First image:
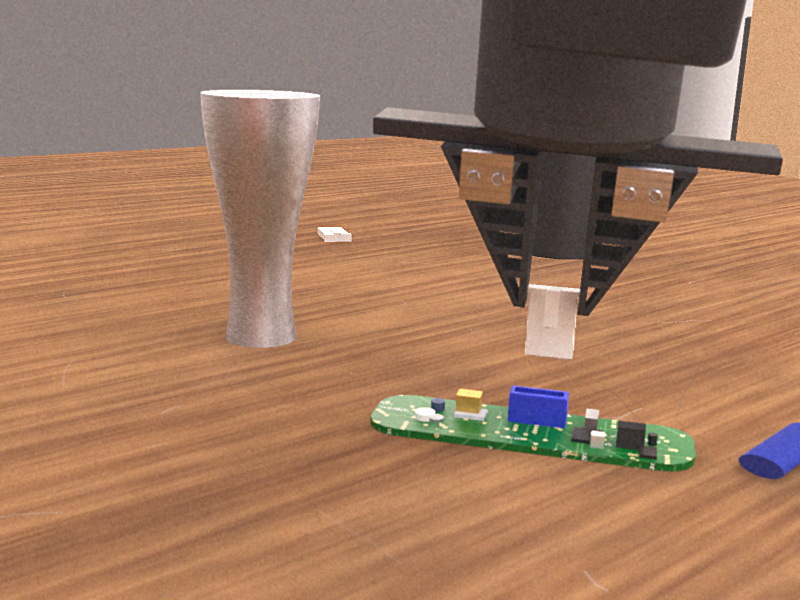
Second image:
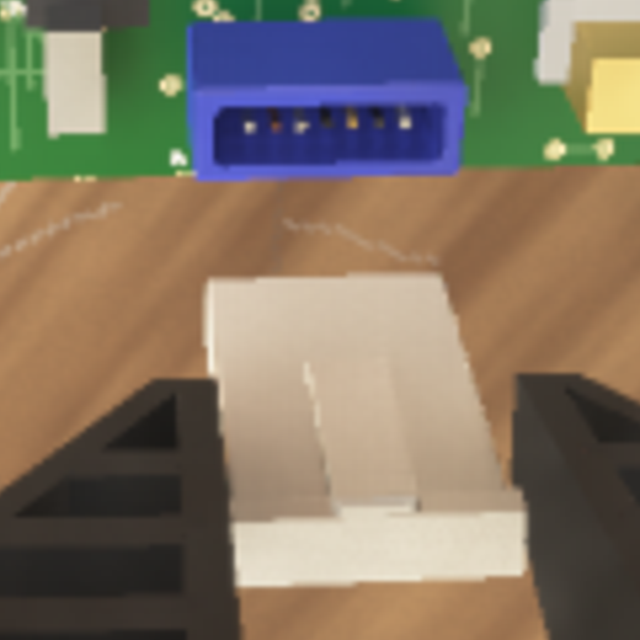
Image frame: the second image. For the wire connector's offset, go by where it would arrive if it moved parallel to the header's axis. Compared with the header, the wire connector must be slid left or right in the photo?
Right
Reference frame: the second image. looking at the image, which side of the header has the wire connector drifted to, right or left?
left
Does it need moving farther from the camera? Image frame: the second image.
No.
